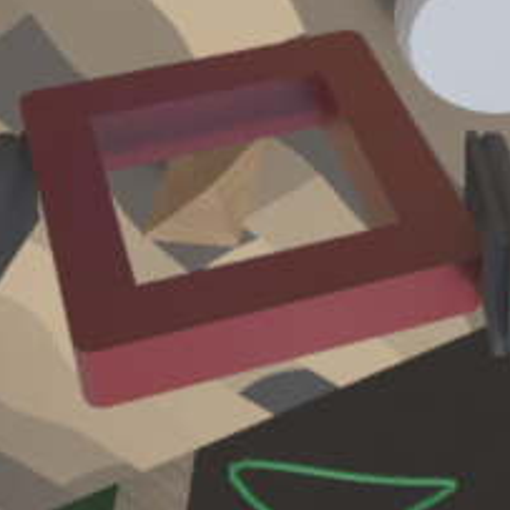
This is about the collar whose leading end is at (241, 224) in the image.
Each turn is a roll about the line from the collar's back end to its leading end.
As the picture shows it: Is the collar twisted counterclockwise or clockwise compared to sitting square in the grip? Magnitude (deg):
counterclockwise, 18.9°

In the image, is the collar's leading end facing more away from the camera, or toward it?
away
